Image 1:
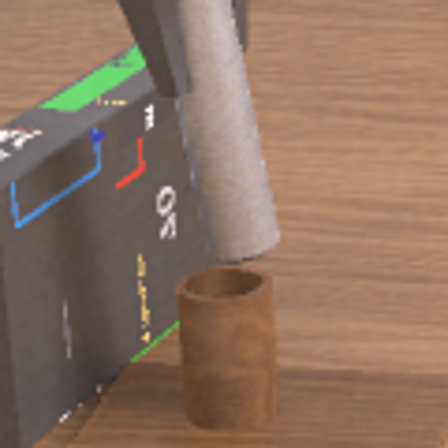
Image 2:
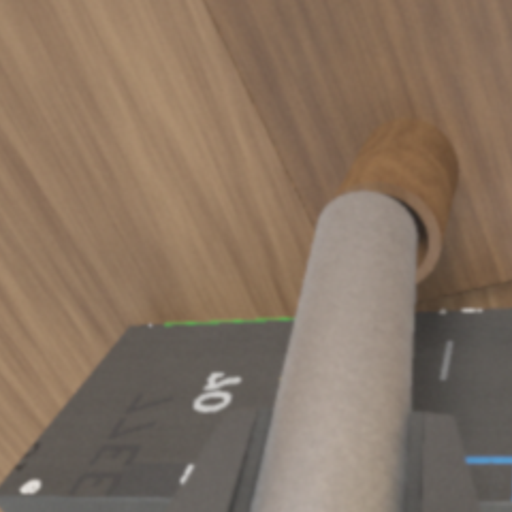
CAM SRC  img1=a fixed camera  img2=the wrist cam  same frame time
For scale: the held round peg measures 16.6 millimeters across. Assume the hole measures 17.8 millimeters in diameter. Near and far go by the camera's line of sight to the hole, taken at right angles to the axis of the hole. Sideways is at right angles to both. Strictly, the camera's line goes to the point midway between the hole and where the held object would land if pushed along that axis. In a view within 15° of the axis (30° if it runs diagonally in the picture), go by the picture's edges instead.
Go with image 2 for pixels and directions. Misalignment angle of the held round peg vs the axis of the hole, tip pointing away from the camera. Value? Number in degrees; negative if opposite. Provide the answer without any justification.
-1
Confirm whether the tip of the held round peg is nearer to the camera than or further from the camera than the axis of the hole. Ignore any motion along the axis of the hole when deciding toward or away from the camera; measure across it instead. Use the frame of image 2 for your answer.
nearer
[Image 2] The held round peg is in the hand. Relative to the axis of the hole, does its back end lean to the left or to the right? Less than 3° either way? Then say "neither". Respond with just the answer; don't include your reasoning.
right
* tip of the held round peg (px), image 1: [245, 250]
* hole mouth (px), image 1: [223, 283]
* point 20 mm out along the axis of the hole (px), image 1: [218, 200]
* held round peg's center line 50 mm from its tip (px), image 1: [201, 46]
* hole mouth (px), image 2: [381, 239]
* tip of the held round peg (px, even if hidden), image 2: [367, 230]
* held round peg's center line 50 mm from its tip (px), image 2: [336, 462]
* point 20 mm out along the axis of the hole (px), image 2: [357, 298]
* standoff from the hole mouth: 8.8 mm
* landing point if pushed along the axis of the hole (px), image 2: [378, 206]
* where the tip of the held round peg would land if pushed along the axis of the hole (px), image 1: [247, 287]
